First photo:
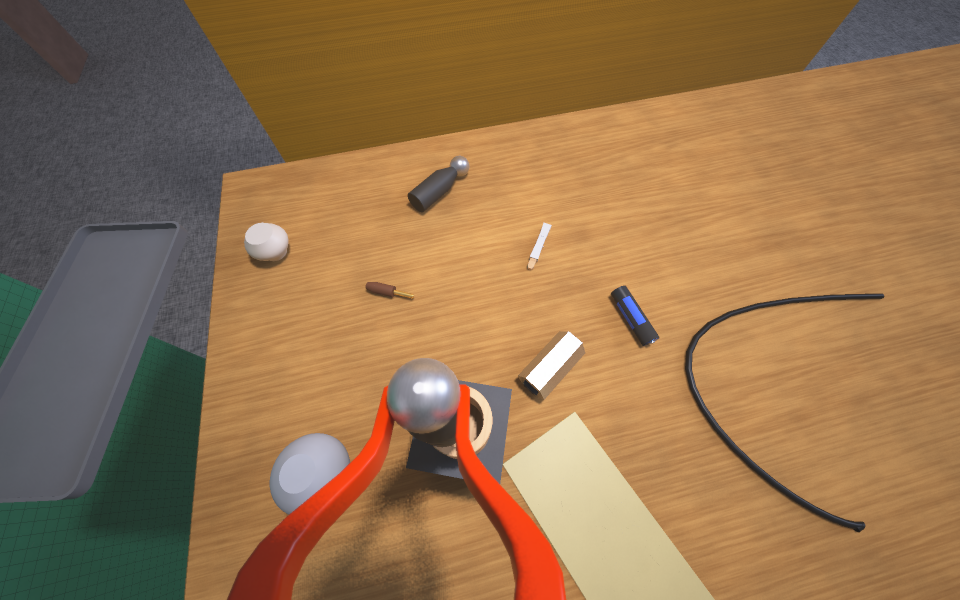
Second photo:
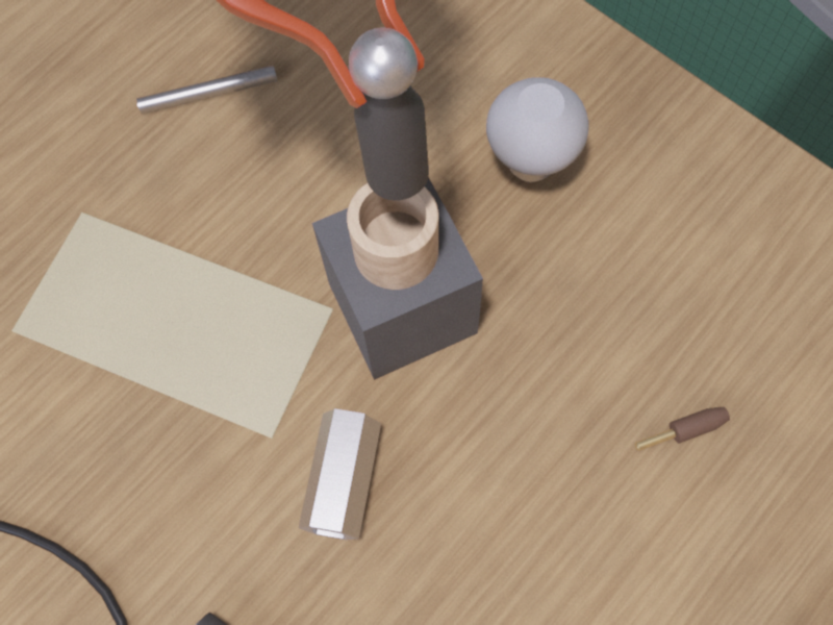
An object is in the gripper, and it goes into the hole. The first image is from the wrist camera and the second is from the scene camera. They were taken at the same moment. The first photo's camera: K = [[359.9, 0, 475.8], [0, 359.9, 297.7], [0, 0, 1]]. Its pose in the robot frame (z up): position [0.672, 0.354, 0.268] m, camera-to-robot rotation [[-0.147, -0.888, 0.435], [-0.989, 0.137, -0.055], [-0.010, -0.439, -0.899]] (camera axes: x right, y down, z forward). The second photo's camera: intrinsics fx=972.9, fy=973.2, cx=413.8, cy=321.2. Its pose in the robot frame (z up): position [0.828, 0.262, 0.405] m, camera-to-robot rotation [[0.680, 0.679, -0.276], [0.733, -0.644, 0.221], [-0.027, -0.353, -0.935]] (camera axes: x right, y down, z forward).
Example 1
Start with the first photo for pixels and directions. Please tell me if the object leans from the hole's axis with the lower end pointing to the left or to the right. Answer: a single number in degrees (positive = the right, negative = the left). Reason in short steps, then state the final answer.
Lower end at [443, 419]
50 mm back along its center line: [429, 401]
If it were straight, that would be at [428, 397]
The difference has a component of 1.7 px to the right
At about 3.24 px/mm, that's 1.7 / 3.24 = 0.5 mm
Its back end leans asin(0.5 / 50) = 1° that way, so its lower end points to the left
Answer: -1
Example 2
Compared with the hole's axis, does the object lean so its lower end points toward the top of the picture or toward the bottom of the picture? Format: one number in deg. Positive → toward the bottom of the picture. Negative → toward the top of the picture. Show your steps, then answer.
Lower end at [443, 419]
50 mm back along its center line: [429, 401]
If it were straight, that would be at [428, 397]
The difference has a component of 4.2 px toward the bottom of the picture
At about 3.32 px/mm, that's 4.2 / 3.32 = 1.3 mm
Its back end leans asin(1.3 / 50) = 1° that way, so its lower end points toward the top of the picture
Answer: -1
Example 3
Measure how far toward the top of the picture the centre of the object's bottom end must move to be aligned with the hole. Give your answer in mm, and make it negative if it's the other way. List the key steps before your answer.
Lower end at [443, 419], hole at [458, 419]
Gap along the axis ≈ 22.1 mm
Pushed straight in, it lands at [447, 425]
Its miss has a component of 6.1 px toward the bottom of the picture
Scale that way ≈ 2.14 px/mm
Offset = 6.1 / 2.14 = 2.9 mm
Answer: 2.9
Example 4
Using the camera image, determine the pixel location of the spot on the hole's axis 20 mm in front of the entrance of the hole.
[455, 413]
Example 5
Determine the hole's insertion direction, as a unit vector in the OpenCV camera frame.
[0.01, 0.44, 0.90]
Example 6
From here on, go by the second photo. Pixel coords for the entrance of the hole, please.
[392, 215]
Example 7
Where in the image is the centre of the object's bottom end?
[397, 173]
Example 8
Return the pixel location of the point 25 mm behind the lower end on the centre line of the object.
[392, 134]
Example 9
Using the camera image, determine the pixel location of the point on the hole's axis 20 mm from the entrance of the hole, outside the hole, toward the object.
[389, 189]
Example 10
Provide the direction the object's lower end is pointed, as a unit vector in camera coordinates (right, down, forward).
[0.05, 0.37, 0.93]
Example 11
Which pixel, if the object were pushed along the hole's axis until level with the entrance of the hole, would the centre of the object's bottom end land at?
[399, 202]
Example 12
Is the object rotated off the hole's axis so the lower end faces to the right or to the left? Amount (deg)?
1 degree right
